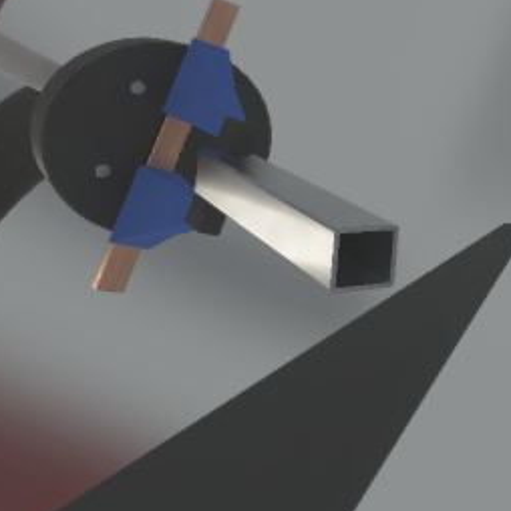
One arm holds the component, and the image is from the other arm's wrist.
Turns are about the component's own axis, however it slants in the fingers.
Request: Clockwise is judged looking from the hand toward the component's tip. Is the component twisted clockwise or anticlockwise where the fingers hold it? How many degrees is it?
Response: 16° clockwise
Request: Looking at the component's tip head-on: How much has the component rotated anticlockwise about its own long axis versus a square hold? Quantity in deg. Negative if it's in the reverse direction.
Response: +16
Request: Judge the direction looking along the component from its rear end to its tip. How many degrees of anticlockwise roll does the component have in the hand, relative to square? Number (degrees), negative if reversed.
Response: -16
